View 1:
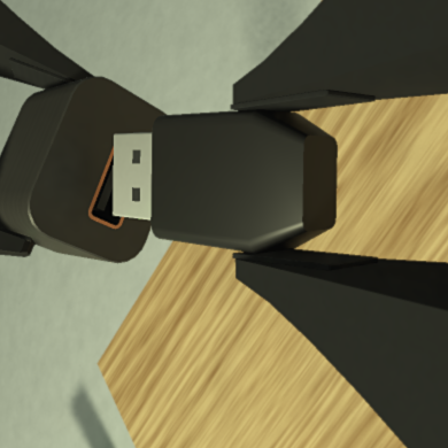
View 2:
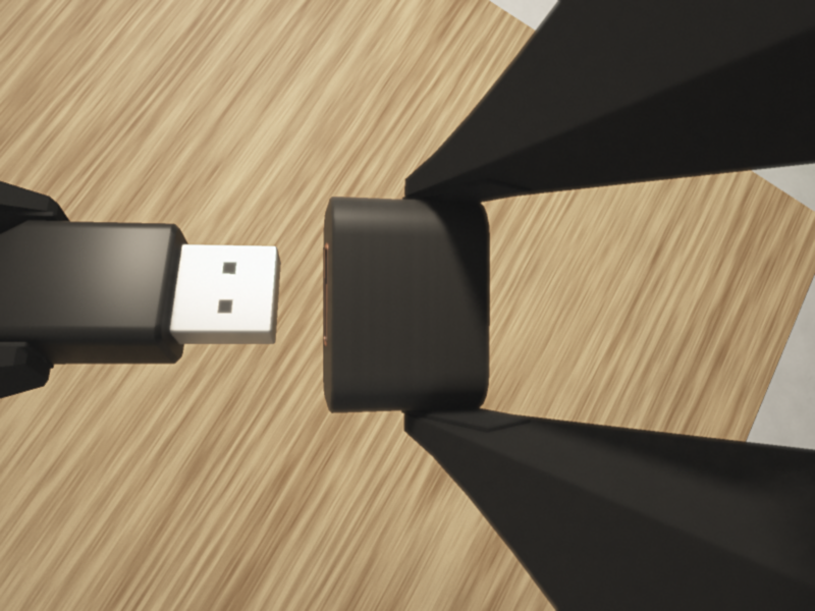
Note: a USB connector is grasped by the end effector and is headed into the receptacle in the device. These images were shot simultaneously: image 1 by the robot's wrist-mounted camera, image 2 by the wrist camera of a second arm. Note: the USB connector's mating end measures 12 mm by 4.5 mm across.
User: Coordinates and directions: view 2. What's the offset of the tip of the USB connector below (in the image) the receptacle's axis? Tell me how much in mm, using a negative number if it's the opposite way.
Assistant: 0.1
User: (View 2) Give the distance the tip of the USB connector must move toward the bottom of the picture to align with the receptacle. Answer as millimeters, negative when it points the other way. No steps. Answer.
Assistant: -0.1
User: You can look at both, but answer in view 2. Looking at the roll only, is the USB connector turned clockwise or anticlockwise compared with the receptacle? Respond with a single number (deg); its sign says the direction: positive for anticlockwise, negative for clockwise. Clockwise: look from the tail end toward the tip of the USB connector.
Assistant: 24
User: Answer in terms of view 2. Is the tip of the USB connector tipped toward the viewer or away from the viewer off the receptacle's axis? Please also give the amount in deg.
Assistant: 6 deg toward
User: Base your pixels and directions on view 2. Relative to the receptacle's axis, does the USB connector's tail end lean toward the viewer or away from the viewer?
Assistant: away
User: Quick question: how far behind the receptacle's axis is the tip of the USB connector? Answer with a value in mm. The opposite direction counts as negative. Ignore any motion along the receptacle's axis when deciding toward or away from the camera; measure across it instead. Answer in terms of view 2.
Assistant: -2.9
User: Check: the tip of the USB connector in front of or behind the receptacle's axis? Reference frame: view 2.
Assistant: in front
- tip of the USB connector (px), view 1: (124, 174)
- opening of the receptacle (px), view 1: (118, 183)
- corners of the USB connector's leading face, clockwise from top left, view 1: (112, 133), (137, 134), (136, 214), (111, 215)
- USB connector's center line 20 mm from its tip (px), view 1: (219, 178)
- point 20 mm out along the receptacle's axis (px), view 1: (194, 182)
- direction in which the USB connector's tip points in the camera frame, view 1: [-0.73, -0.02, 0.69]
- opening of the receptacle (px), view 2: (326, 294)
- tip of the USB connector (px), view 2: (276, 294)
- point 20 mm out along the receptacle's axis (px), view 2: (169, 293)
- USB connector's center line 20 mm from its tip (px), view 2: (113, 293)
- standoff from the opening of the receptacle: 6.4 mm
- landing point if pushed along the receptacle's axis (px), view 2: (327, 295)
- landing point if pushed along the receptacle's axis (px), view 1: (103, 175)
